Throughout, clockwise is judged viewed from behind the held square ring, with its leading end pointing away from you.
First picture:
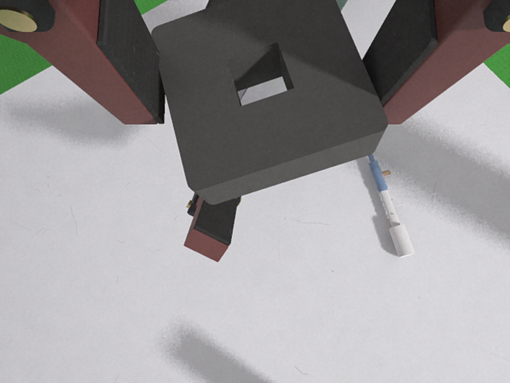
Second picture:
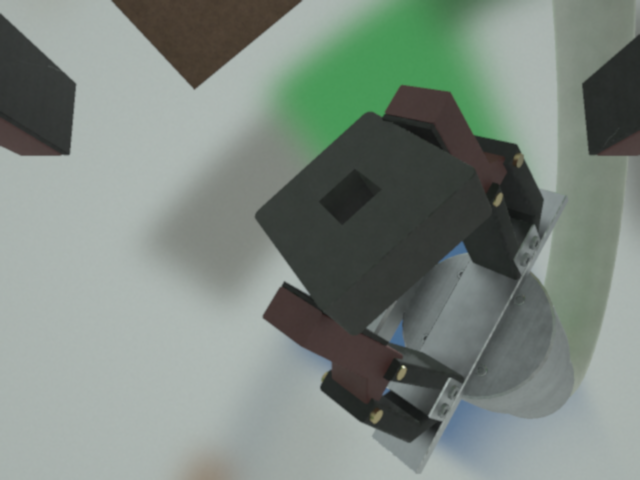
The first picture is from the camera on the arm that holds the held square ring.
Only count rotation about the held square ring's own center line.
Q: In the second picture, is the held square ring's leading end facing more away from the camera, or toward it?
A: Toward
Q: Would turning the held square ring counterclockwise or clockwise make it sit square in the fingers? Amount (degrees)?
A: 16° clockwise
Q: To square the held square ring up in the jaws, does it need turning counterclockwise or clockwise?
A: Clockwise
